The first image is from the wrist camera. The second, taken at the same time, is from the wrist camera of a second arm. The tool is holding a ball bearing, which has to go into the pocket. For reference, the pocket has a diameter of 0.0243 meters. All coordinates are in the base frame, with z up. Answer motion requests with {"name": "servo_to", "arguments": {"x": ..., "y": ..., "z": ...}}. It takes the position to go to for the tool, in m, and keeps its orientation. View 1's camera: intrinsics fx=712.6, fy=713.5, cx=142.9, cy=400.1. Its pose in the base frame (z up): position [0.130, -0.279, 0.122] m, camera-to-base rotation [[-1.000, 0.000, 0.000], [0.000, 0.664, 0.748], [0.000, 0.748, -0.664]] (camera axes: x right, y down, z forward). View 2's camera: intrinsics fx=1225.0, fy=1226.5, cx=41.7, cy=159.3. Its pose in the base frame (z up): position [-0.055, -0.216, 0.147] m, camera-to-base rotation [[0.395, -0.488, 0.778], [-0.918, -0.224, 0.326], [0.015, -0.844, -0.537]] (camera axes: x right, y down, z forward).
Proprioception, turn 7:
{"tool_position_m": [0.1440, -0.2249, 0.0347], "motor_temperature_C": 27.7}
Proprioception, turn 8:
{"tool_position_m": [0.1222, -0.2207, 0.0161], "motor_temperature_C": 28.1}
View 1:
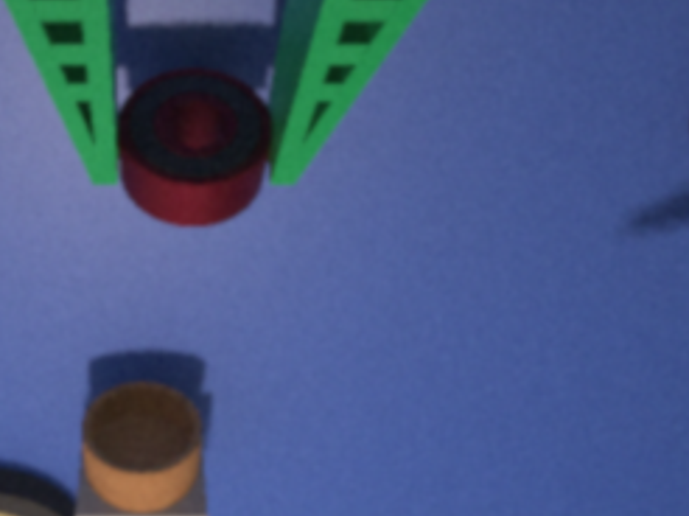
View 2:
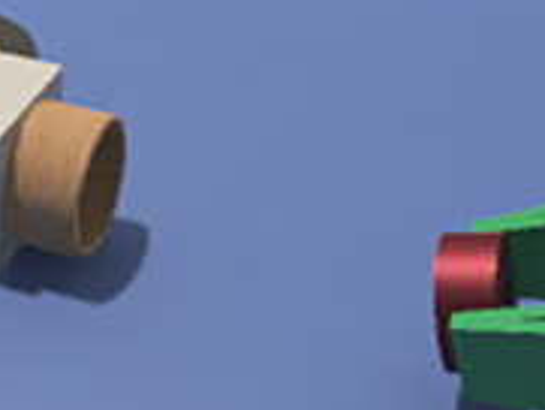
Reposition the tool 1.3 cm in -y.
{"name": "servo_to", "arguments": {"x": 0.1222, "y": -0.2337, "z": 0.0161}}
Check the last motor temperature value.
28.1 C
